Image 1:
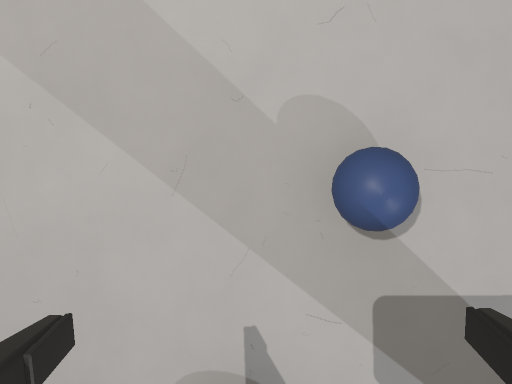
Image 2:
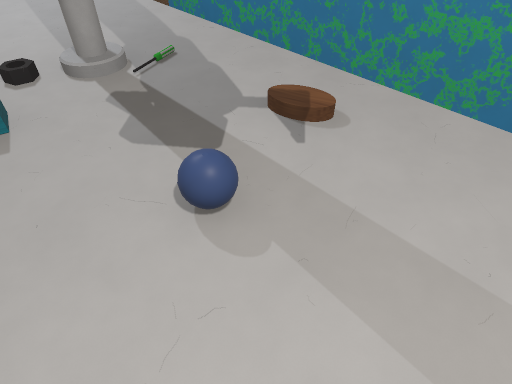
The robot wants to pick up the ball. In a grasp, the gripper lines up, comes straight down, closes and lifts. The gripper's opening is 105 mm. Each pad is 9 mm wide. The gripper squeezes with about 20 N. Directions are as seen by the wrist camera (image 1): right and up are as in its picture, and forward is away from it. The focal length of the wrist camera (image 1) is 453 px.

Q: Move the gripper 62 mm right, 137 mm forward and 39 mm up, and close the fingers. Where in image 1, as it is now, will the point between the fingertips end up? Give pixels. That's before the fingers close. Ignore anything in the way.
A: (370, 186)

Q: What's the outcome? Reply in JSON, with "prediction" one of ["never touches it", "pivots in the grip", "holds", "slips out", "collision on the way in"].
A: {"prediction": "holds"}

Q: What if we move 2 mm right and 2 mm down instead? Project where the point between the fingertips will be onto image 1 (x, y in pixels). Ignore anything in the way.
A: (275, 334)

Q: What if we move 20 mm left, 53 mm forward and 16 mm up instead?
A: (212, 244)

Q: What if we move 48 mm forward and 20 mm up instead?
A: (264, 234)

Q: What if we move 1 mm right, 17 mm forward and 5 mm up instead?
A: (268, 292)
